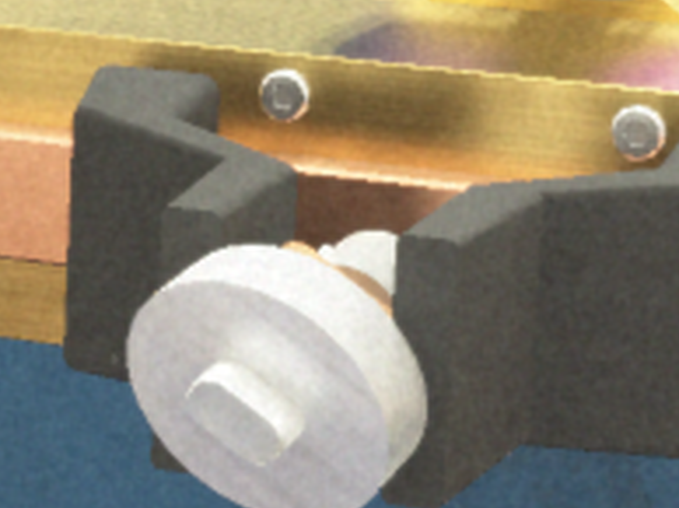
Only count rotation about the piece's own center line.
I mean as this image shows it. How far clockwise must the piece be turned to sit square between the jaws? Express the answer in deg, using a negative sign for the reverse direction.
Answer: -32
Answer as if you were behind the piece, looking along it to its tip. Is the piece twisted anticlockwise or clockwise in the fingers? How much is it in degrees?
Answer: Anticlockwise, 32°
